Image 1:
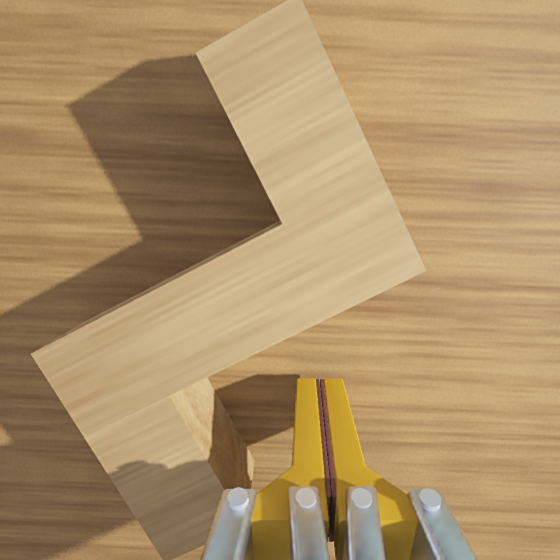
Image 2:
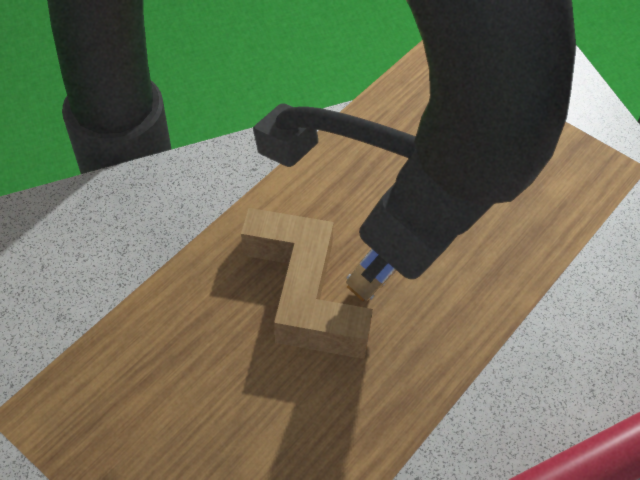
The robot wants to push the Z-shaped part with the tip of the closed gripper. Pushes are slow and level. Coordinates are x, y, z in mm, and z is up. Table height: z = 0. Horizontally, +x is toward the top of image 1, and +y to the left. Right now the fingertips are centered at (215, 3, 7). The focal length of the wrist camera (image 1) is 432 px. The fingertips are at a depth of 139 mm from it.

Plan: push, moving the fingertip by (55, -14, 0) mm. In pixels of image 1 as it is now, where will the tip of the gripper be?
(370, 227)

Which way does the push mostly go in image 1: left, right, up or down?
up

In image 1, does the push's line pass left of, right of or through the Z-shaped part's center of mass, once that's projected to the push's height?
Right of it

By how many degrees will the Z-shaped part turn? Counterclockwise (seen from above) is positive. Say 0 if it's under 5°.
15

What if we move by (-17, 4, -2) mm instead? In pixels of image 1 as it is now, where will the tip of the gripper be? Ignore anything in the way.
(306, 444)

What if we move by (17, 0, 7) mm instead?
(321, 358)

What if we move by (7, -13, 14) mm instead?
(369, 399)
